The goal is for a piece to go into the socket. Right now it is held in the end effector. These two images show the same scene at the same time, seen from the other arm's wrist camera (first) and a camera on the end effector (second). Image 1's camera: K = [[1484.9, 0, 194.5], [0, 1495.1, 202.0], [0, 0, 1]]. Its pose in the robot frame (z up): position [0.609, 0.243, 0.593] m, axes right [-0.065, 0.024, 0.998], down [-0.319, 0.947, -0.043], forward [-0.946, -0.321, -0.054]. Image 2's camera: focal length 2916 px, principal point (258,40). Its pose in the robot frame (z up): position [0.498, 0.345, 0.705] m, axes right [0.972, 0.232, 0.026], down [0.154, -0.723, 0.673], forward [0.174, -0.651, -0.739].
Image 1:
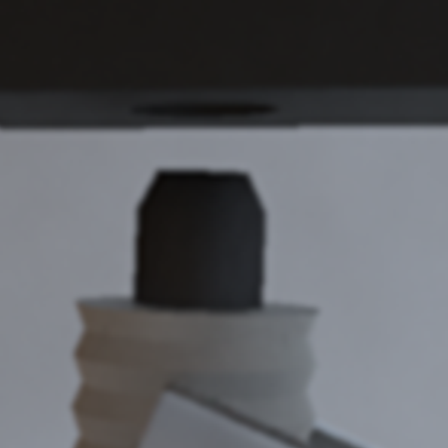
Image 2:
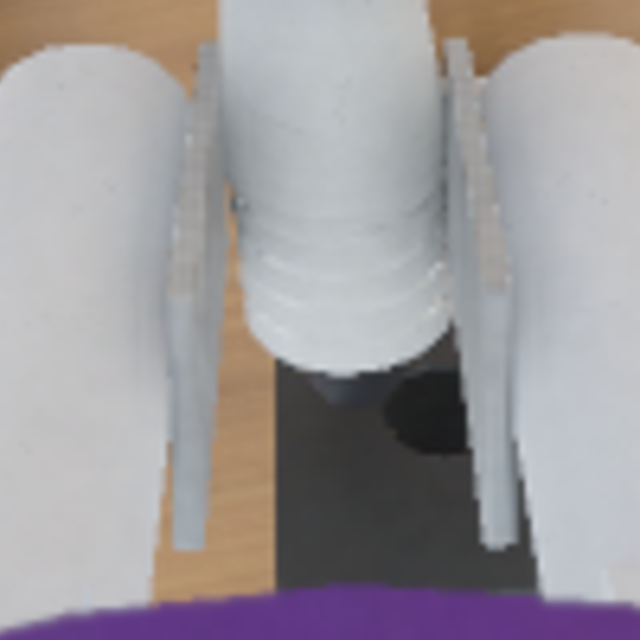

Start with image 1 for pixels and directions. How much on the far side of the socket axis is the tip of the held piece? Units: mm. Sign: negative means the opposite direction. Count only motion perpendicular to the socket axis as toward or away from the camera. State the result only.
5.0
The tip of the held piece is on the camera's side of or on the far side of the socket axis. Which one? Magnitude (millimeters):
far side, 5.0 mm
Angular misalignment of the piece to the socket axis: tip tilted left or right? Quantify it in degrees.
right, 3 degrees
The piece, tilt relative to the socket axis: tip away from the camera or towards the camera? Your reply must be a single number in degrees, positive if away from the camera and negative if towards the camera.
-2
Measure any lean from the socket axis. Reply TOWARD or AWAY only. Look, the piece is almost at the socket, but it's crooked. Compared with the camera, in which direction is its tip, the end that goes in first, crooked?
TOWARD
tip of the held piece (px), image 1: (203,170)
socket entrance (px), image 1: (203,110)
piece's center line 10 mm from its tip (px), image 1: (195,366)
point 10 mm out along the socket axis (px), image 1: (205,320)
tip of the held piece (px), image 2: (359,382)
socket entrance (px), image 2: (443,409)
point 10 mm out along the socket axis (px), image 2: (441,294)
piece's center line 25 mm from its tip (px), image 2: (327,57)
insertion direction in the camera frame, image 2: [0.05, 0.76, 0.65]
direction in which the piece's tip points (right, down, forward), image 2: [0.09, 0.79, 0.61]
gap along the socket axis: 2.6 mm
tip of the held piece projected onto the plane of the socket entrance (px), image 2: (360,410)
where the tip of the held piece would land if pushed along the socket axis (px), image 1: (202,120)
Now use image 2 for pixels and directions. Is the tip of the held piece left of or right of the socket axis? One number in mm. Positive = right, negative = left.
-5.0
